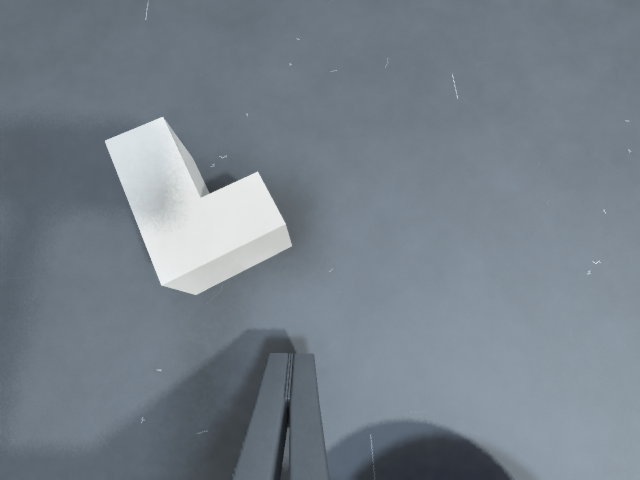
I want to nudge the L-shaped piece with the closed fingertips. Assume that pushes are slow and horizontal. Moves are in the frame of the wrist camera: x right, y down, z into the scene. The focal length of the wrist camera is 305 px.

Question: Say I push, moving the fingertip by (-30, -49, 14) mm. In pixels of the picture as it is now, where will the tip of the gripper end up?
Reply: (230, 250)

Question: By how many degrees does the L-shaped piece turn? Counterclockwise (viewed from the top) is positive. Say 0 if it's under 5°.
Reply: 0
